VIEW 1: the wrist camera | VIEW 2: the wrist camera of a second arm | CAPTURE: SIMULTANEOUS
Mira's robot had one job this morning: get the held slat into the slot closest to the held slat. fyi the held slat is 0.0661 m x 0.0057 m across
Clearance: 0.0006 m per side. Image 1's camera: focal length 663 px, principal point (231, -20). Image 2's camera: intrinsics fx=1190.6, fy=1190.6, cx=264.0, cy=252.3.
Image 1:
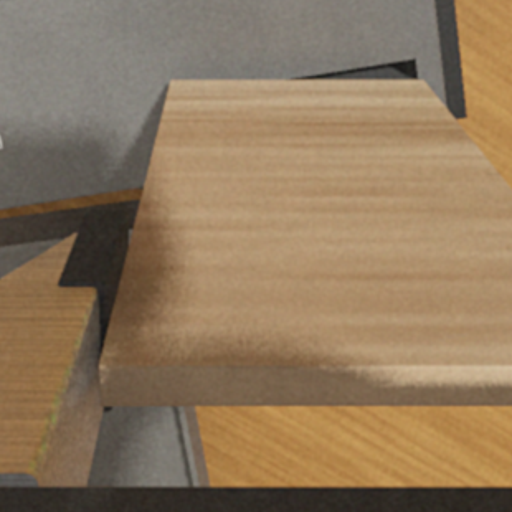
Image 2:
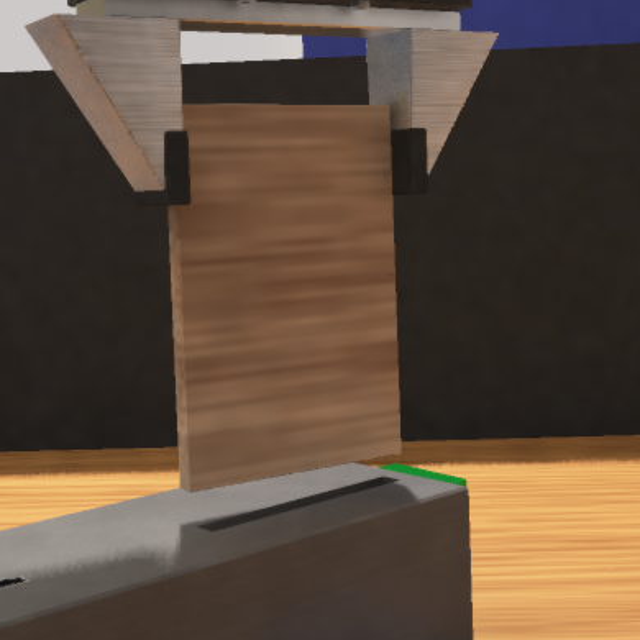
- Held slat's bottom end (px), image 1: (297, 90)
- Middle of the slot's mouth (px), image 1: (295, 89)
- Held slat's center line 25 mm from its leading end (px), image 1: (307, 130)
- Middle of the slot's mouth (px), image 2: (304, 501)
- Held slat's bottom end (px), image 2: (295, 470)
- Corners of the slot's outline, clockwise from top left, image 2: (195, 526), (383, 476), (401, 480), (212, 531)
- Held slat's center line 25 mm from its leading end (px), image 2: (292, 377)
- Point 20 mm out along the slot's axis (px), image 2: (301, 427)
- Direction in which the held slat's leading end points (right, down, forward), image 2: [0.04, 1.00, 0.05]
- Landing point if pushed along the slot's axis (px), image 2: (296, 499)
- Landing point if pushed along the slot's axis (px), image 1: (294, 79)
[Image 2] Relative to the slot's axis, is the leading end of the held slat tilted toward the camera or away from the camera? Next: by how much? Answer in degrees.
0°
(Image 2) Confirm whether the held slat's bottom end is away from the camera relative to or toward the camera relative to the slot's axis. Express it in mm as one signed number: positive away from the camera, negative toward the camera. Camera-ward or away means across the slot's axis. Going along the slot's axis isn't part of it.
2.4
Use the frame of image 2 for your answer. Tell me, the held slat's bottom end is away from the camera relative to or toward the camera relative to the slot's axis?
Away
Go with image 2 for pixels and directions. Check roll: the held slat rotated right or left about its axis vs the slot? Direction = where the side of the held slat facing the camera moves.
Left
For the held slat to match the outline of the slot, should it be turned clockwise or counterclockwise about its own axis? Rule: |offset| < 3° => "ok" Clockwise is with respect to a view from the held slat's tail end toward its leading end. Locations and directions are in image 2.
Counterclockwise
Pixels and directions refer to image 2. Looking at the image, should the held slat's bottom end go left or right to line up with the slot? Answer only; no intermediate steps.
Right
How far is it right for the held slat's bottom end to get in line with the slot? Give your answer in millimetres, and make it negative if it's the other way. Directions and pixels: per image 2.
2.0
